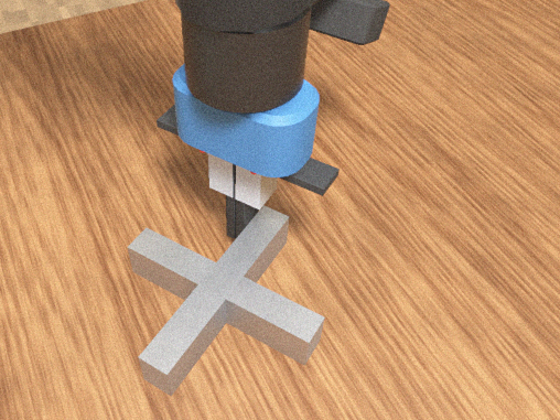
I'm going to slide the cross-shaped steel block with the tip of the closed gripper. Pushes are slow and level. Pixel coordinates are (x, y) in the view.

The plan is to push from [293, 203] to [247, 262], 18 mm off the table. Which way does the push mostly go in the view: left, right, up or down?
down

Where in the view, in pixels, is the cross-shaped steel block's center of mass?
[221, 293]

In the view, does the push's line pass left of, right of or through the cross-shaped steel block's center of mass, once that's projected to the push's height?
Through it

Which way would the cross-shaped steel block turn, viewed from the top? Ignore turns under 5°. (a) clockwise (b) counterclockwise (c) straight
c
